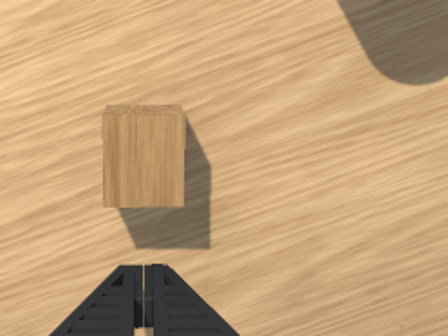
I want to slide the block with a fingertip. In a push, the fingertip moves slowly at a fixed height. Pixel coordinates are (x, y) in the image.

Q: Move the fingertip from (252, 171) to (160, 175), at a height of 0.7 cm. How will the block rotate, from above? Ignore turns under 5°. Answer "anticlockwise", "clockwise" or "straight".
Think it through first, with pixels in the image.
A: In the image, it goes mostly left.
The center of mass is at (143, 153).
The push's line passes below the center of mass.
Pushing left, below the center of mass, turns it clockwise.
Answer: clockwise
